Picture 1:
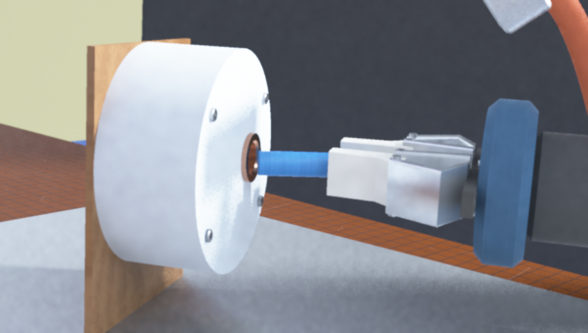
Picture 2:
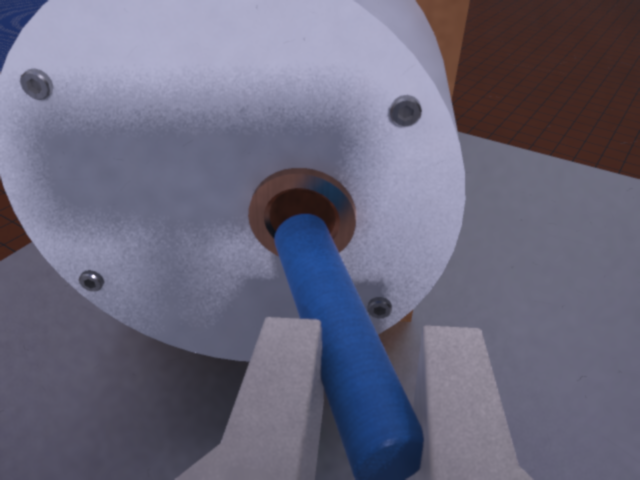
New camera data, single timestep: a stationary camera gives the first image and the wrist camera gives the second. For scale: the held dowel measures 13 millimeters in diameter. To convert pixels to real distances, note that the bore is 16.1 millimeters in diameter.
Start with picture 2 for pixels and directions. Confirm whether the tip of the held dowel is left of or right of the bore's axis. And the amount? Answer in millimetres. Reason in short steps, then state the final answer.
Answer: Tip at (300, 235), bore at (301, 220)
Gap along the axis ≈ 2.2 mm
Pushed straight in, it lands at (301, 229)
Its miss has a component of 1.9 px right
Scale that way ≈ 4.15 px/mm
Offset = 1.9 / 4.15 = 0.5 mm
So: Right, 0.5 mm
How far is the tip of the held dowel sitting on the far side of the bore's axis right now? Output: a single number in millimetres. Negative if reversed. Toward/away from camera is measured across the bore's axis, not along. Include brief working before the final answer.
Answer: Picture 2: tip at (300, 235), bore at (301, 220)
Picture 1: tip at (257, 163), bore at (253, 157)
Let g be the gap along the axis, d the offset away from picture 2's camera, and s the offset to the right in picture 2
s ≈ 0.5 mm
In picture 2 it looks 3.4 mm out along the axis: 0.59 g + 0.81 d = 3.4
In picture 1 it looks 2.3 mm out along the axis: 0.96 g + 0.01 d + 0.3 s = 2.3
Solving: g = 2.2 mm, d = 2.6 mm
So: 2.6
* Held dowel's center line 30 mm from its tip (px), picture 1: (314, 164)
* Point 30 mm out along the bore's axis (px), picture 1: (309, 163)
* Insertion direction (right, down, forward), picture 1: [-0.96, -0.10, 0.26]
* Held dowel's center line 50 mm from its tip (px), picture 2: (368, 403)
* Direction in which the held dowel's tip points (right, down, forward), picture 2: [-0.26, -0.59, 0.77]
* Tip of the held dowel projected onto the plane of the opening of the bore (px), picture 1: (253, 162)
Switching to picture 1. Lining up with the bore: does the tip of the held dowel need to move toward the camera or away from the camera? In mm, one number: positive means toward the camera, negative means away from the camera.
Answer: 0.5
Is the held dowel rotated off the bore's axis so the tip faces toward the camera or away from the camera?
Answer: Toward
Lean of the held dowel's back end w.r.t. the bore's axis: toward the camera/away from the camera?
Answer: Away
